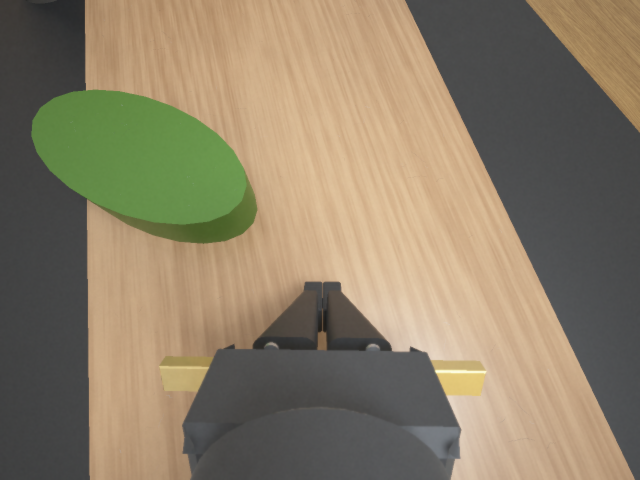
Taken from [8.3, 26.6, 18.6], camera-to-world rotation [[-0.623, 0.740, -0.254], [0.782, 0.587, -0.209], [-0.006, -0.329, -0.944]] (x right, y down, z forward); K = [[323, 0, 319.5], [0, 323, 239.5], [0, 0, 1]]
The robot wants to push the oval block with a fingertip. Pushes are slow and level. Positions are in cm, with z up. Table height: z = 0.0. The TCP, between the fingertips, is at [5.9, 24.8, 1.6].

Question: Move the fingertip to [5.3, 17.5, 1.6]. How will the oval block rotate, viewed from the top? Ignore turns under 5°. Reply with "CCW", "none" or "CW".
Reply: none

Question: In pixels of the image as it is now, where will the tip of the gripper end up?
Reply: [232, 205]

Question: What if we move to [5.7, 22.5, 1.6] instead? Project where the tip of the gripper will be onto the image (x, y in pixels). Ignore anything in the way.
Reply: [292, 262]

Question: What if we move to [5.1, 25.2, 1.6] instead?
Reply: [338, 285]
